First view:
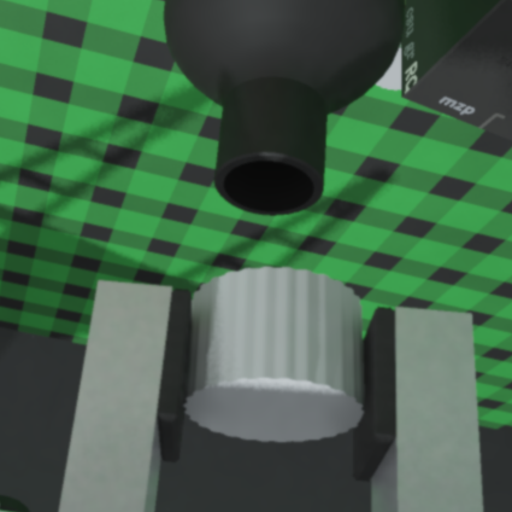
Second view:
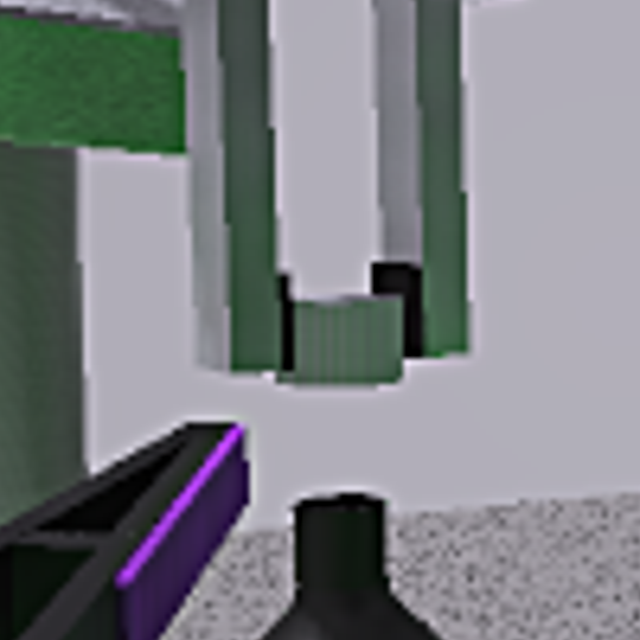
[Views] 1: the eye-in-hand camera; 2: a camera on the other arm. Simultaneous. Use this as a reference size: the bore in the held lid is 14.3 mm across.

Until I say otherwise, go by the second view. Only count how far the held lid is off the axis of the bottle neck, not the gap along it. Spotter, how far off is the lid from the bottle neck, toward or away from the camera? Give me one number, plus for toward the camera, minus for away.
-3.0 mm
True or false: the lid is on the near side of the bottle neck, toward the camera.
False
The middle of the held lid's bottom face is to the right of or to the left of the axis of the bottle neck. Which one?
Right
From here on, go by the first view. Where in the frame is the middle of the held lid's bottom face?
(275, 308)
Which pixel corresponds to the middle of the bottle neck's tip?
(268, 187)
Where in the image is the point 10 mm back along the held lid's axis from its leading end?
(273, 393)
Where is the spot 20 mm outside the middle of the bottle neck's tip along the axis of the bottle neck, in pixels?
(256, 335)
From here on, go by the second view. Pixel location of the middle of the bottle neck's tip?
(339, 502)
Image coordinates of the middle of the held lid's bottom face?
(338, 380)
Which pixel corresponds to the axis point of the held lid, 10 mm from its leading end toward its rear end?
(338, 313)
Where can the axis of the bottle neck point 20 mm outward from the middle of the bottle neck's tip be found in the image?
(333, 367)
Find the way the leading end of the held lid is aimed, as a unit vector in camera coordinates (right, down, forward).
[0.00, 1.00, 0.05]
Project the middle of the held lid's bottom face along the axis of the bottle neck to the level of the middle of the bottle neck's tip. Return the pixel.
(343, 498)
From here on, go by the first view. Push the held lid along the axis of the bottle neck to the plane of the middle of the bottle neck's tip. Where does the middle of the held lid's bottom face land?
(285, 177)
